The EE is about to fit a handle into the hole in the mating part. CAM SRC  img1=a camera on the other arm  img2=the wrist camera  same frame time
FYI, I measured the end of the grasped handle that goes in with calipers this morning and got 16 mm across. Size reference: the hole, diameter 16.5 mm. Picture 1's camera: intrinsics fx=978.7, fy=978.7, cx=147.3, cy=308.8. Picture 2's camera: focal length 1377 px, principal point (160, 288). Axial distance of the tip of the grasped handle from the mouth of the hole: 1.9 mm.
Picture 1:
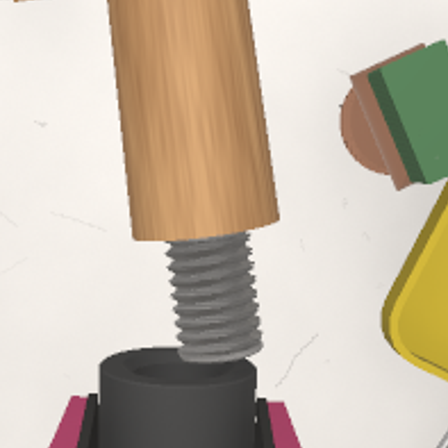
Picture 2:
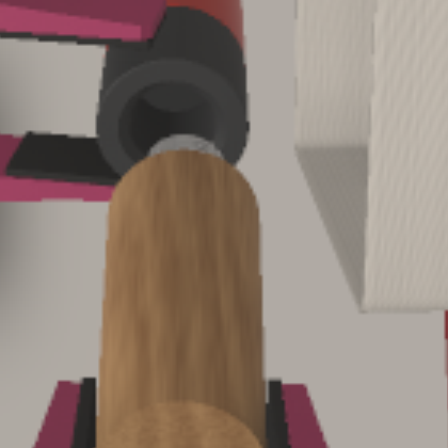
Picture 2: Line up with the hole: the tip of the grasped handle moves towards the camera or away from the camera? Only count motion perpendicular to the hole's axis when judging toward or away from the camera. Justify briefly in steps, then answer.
Picture 2: leading end at (184, 171), hole at (172, 129)
Picture 1: leading end at (221, 352), hole at (177, 364)
Let g be the gap along the axis, d the offset away from picture 2's camera, and s the offset to the right in picture 2
s ≈ 2.4 mm
In picture 2 it looks 7.7 mm out along the axis: 0.48 g + 0.88 d - 0.01 s = 7.7
In picture 1 it looks 2.4 mm out along the axis: 0.97 g - 0.01 d + 0.25 s = 2.4
Solving: g = 1.9 mm, d = 7.7 mm
So: towards
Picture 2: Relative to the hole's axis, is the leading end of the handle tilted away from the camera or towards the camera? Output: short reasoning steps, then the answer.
If it were straight, the handle would be seen about 30° from end-on
It's seen about 22° from end-on
Its back end leans 30 - 22 = 8° towards the camera, so its leading end points away from the camera
So: away
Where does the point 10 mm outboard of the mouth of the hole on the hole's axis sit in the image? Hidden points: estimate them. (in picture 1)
(179, 310)
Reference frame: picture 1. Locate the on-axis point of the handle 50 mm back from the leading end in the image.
(186, 72)
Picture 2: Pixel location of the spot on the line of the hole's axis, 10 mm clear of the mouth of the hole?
(171, 156)
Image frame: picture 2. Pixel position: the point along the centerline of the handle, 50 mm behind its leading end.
(182, 291)
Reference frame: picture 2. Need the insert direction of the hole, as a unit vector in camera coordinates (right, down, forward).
[0.03, -0.58, 0.82]
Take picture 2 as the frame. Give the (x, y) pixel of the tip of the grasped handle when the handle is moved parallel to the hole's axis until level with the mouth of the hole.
(184, 166)
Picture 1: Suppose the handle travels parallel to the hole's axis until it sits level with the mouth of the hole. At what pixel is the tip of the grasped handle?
(221, 362)
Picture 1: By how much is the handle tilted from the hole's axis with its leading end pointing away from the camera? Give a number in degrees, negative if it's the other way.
0
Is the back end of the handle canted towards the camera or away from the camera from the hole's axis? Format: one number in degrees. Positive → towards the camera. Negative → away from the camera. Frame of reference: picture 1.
0
